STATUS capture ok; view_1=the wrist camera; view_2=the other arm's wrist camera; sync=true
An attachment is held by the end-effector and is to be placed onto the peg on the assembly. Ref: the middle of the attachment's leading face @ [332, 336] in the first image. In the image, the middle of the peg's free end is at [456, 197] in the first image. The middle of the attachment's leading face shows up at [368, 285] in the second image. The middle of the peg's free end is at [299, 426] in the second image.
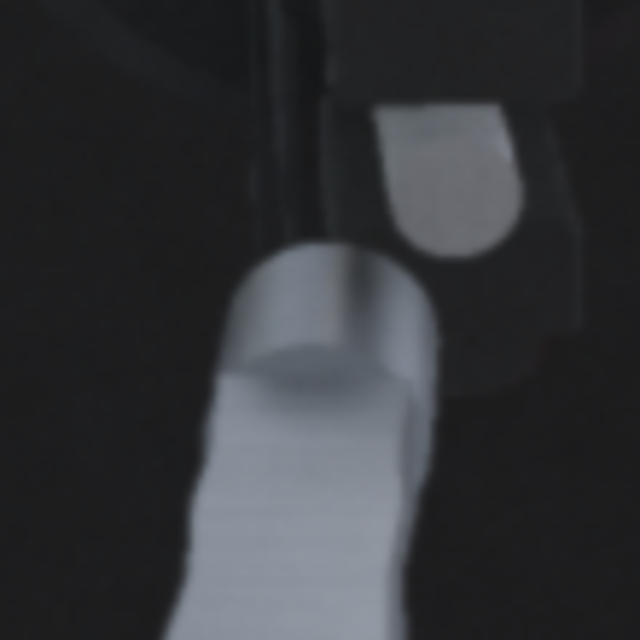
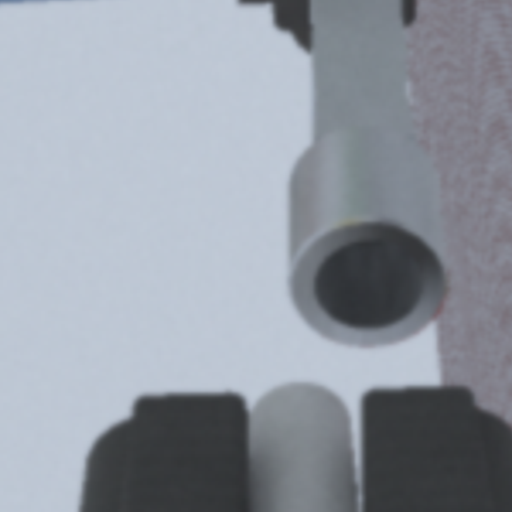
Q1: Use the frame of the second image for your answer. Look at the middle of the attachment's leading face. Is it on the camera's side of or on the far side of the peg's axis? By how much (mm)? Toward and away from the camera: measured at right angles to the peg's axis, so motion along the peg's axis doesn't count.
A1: camera's side, 7.3 mm
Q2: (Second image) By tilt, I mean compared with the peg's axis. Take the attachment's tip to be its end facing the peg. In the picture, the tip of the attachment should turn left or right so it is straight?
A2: right
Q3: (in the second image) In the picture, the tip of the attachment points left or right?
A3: left
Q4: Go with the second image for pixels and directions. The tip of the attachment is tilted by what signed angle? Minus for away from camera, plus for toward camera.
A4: -6.7°
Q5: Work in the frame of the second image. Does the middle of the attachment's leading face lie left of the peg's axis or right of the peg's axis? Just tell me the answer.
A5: right
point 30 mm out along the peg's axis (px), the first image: [507, 430]
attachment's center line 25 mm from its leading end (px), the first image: [300, 565]
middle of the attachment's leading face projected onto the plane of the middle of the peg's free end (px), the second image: [374, 331]
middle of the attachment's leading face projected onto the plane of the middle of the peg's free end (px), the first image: [326, 289]
